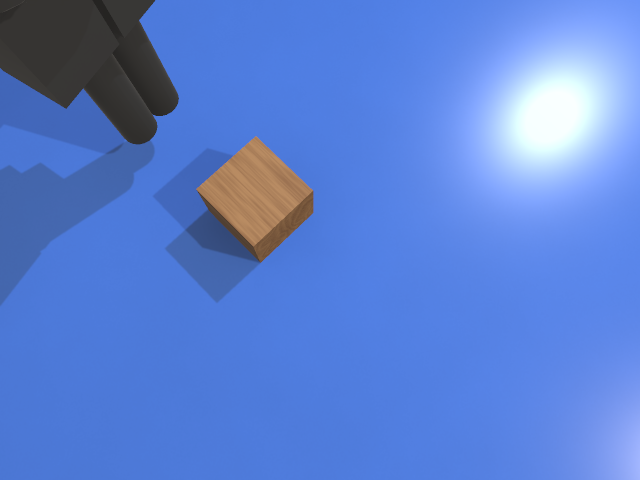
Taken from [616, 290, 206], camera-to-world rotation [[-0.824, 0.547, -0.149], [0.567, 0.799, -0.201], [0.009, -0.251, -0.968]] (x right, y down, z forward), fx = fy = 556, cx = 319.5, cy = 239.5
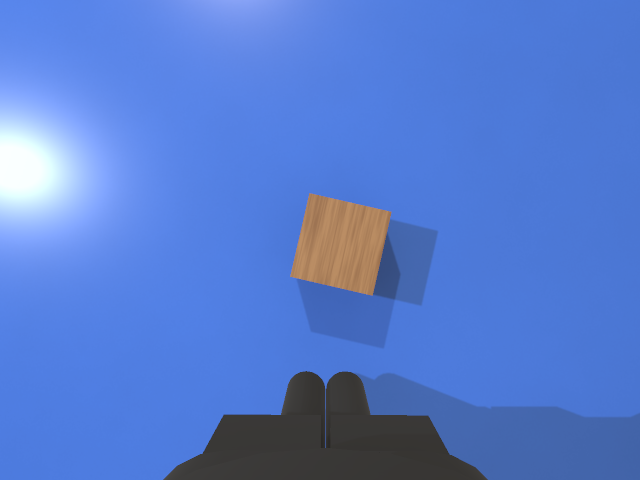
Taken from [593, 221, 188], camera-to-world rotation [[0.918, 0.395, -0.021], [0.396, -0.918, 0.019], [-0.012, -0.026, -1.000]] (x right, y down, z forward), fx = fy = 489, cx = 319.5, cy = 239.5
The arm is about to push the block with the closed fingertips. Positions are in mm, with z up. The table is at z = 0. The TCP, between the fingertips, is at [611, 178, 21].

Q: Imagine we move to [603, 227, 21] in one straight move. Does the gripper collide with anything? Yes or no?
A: Yes
